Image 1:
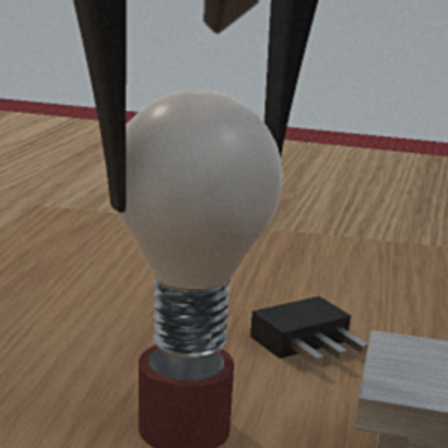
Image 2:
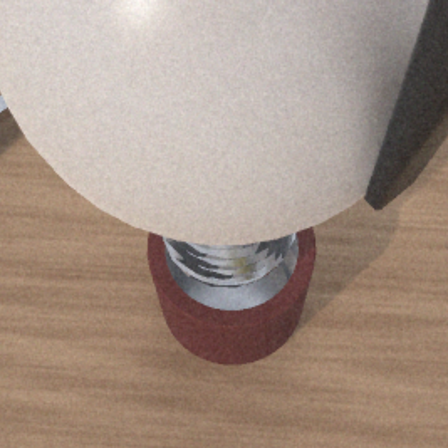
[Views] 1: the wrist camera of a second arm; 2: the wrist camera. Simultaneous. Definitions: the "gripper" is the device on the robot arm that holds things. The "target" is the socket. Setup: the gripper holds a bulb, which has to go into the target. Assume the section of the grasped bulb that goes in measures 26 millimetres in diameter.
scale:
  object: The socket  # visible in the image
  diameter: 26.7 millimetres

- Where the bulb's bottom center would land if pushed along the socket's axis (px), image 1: (189, 360)
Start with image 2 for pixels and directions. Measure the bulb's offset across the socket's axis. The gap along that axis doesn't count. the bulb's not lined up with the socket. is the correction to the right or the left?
to the right
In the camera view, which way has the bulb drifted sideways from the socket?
To the left
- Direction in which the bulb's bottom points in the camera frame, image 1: [-0.02, 0.88, 0.48]
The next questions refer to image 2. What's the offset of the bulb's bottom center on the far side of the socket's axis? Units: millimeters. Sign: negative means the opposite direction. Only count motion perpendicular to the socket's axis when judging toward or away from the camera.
0.9
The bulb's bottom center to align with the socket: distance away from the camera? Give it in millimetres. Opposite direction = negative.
-0.9
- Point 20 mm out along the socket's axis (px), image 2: (231, 199)
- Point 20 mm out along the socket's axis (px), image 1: (188, 310)
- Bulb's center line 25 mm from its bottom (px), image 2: (226, 156)
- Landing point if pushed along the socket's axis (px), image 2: (228, 242)
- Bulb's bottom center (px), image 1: (189, 342)
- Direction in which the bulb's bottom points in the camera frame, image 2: [-0.01, 0.20, 0.98]
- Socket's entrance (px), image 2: (231, 246)
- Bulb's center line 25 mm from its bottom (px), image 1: (192, 276)
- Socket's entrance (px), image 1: (186, 361)
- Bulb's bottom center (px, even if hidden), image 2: (227, 226)
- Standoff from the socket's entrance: 7.3 mm
